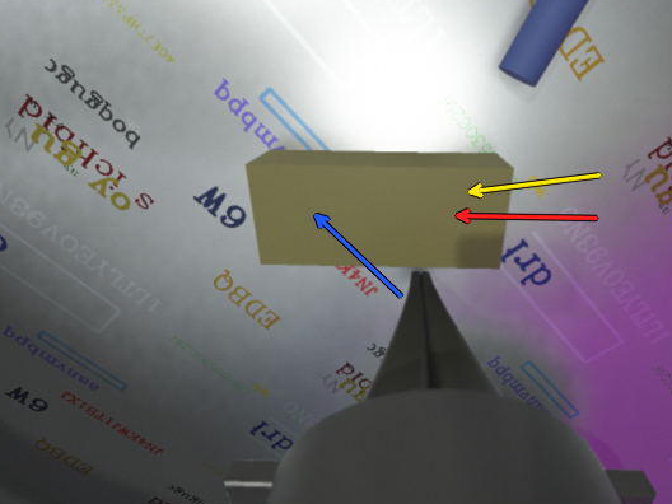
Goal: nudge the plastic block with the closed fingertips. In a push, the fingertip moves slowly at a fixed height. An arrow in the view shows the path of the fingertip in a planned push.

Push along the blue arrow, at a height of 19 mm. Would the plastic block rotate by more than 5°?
Yes.
